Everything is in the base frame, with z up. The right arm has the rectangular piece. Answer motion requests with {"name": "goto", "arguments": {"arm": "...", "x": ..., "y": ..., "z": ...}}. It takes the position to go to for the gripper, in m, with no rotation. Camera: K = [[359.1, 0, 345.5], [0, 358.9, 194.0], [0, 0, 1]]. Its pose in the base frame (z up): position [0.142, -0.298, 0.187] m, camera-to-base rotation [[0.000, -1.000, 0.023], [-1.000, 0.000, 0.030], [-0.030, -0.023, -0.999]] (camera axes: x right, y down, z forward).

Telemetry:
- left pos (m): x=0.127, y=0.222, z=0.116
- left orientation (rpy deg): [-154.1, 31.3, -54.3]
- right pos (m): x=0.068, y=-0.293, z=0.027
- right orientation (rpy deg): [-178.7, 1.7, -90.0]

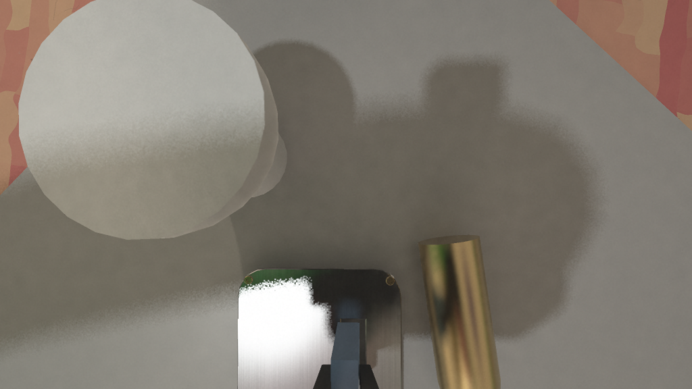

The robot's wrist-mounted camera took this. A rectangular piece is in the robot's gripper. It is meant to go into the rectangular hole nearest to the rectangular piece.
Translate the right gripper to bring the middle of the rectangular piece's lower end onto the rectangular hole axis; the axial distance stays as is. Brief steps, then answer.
Now at x=0.068, y=-0.293, z=0.027
Move by x=0.000, y=-0.002, z=0.000
x: 0.068 + 0.000 = 0.068
y: -0.293 - 0.002 = -0.295
z: 0.027 + 0.000 = 0.027
=> {"name": "goto", "arguments": {"arm": "right", "x": 0.068, "y": -0.295, "z": 0.027}}
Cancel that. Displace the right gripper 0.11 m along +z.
{"name": "goto", "arguments": {"arm": "right", "x": 0.068, "y": -0.293, "z": 0.137}}
